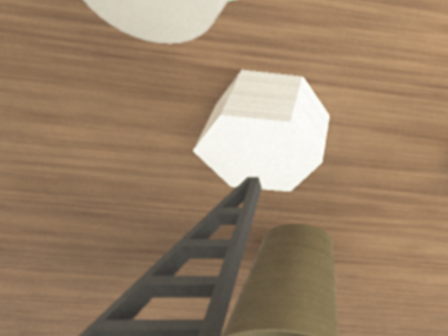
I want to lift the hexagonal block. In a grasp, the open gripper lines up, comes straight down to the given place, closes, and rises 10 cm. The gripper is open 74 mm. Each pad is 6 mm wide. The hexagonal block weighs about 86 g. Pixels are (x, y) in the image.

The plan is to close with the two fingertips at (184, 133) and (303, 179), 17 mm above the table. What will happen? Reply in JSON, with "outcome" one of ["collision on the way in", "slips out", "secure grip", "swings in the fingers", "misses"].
{"outcome": "slips out"}
